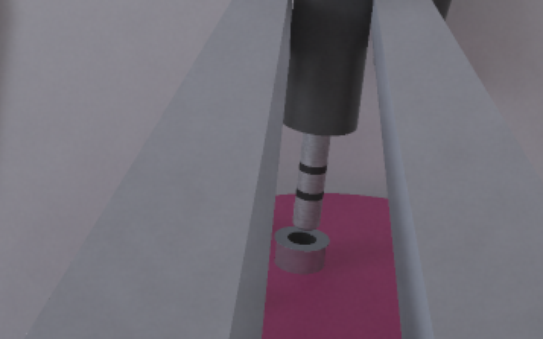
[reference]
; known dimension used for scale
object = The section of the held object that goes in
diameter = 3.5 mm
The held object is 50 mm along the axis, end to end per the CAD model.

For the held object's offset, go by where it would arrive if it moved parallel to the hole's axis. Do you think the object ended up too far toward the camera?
Yes
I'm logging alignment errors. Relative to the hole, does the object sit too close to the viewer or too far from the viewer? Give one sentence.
It sits too close to the viewer.
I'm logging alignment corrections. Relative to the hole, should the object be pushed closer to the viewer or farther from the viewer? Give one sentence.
It should be pushed farther from the viewer.
